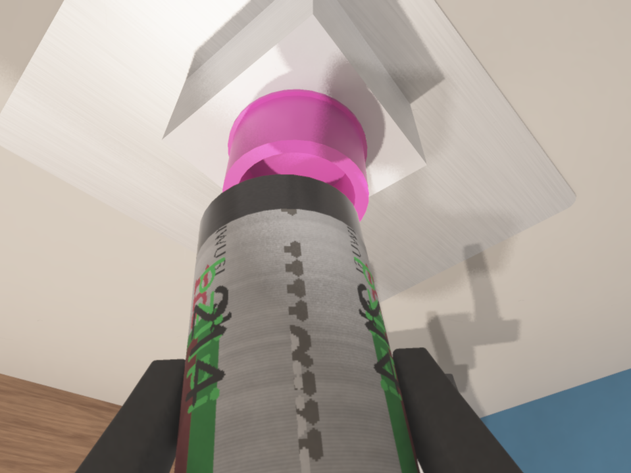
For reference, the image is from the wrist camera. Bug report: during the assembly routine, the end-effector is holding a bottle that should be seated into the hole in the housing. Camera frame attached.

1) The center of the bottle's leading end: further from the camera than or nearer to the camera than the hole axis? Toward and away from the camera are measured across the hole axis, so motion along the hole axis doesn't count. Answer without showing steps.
Nearer
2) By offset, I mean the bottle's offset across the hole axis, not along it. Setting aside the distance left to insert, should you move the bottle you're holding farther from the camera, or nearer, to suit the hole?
Farther
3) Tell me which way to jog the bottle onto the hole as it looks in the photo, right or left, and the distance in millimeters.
Right, 5.1 millimeters
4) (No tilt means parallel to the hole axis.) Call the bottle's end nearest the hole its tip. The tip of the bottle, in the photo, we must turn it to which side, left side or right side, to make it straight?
right
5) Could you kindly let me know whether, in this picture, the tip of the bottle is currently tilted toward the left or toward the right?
The tip is tilted toward the left.
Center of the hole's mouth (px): (296, 200)
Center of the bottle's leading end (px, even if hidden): (280, 231)
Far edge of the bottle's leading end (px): (279, 276)
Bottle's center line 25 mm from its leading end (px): (285, 296)
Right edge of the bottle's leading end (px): (351, 230)
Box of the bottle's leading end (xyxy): [206, 175, 352, 276]
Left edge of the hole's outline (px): (236, 197)
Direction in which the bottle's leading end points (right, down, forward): [-0.10, -0.73, 0.67]
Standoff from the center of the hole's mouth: 46.5 mm
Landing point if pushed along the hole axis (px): (286, 144)
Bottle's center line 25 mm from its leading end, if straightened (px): (276, 296)
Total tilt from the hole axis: 6 deg
